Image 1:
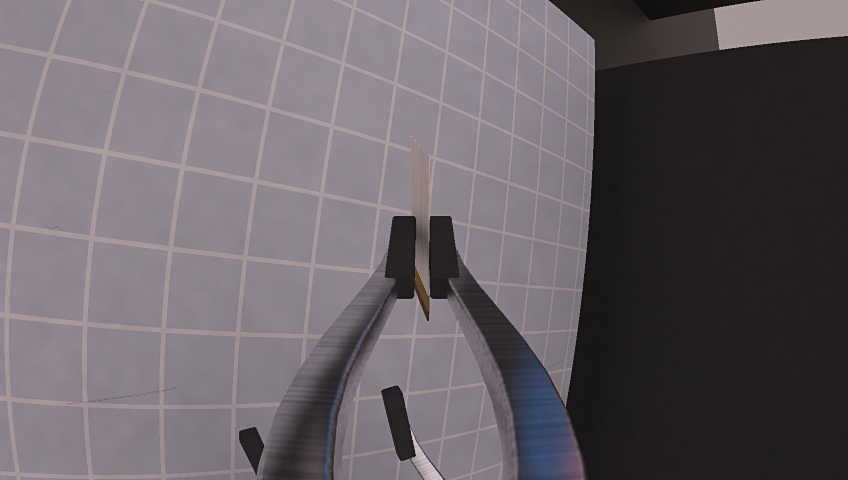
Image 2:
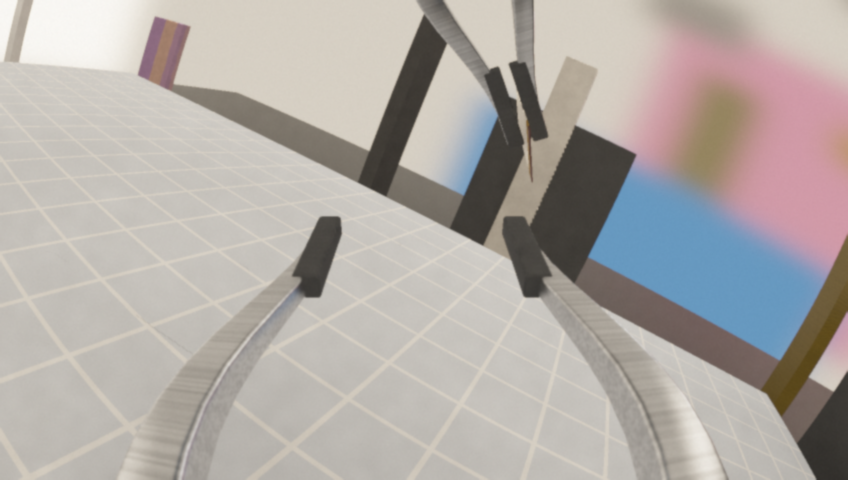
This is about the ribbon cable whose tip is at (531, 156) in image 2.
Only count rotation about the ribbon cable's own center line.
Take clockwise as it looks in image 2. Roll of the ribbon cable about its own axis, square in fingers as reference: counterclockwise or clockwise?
Clockwise

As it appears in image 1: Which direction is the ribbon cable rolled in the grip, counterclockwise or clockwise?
Counterclockwise
